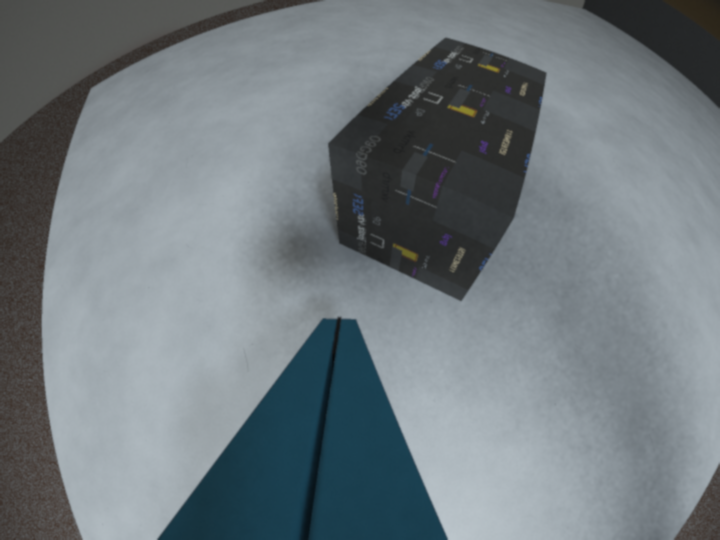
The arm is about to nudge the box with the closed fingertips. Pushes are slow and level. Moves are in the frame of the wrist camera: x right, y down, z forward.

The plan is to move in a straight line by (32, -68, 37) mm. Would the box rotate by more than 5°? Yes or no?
No

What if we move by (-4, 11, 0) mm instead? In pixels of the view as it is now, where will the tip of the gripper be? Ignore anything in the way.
(331, 362)

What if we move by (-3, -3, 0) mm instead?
(331, 326)

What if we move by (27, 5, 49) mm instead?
(393, 325)

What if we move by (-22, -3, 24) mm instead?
(297, 318)

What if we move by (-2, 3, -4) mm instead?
(334, 344)

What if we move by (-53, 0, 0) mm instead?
(216, 330)

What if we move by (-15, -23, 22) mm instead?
(310, 276)
